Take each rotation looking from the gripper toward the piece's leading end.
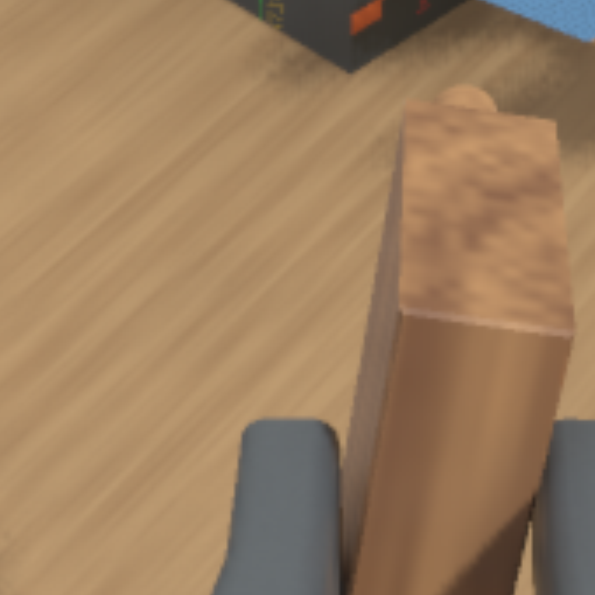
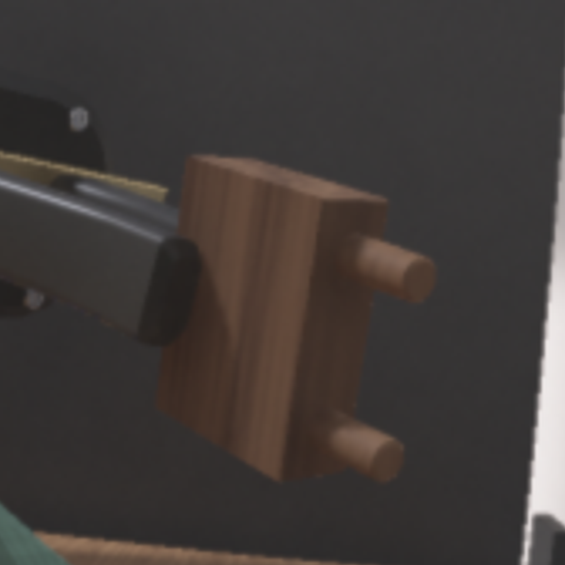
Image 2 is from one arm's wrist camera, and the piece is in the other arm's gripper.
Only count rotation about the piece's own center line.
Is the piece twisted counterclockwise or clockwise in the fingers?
Clockwise

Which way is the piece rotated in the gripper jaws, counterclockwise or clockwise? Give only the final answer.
Clockwise
